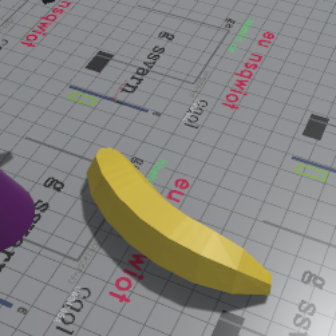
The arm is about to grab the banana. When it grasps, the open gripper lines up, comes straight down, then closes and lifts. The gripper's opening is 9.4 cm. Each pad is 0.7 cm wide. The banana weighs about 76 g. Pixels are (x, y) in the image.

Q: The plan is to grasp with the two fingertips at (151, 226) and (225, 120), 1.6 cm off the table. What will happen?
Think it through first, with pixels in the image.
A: Way in: a finger hits the banana at (150, 210).
Answer: A finger hits the banana on the way in.
